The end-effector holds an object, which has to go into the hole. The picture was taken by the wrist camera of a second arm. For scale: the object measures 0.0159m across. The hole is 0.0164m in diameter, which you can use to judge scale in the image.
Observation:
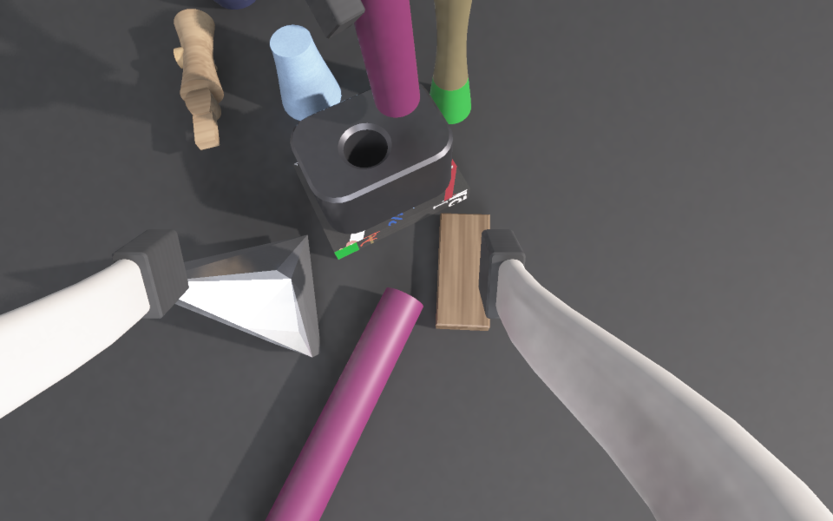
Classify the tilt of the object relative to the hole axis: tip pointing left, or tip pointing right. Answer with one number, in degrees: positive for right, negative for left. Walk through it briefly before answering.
Tip at x=397, y=97
30 mm back along its center line: x=384, y=31
If it were straight, that would be at x=388, y=27
The difference has a component of 4.4 px left
At about 3.48 px/mm, that's 4.4 / 3.48 = 1.3 mm
Its tail end leans asin(1.3 / 30) = 2° that way, so its tip points right
Answer: 2

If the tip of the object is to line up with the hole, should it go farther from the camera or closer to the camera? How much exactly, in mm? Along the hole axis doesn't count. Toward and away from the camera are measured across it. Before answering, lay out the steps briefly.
Tip at x=397, y=97, hole at x=364, y=145
Gap along the axis ≈ 11.6 mm
Pushed straight in, it lands at x=399, y=118
Its miss has a component of 20.1 px farther from the camera
Scale that way ≈ 2.29 px/mm
Offset = 20.1 / 2.29 = 8.8 mm
Answer: Closer, 8.8 mm

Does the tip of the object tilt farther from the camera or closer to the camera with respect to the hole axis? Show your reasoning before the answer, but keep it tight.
If it were straight, the object would be seen about 40° from end-on
It's seen about 38° from end-on
Its tail end leans 40 - 38 = 2° closer to the camera, so its tip points farther from the camera
Answer: Farther

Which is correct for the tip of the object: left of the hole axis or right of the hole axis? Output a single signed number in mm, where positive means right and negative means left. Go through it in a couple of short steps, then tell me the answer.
Tip at x=397, y=97, hole at x=364, y=145
Gap along the axis ≈ 11.6 mm
Pushed straight in, it lands at x=399, y=118
Its miss has a component of 39.2 px right
Scale that way ≈ 2.72 px/mm
Offset = 39.2 / 2.72 = 14.4 mm
Answer: 14.4
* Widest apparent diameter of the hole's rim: 45 px
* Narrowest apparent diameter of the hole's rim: 38 px
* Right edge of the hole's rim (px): x=386, y=141
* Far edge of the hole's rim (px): x=361, y=127
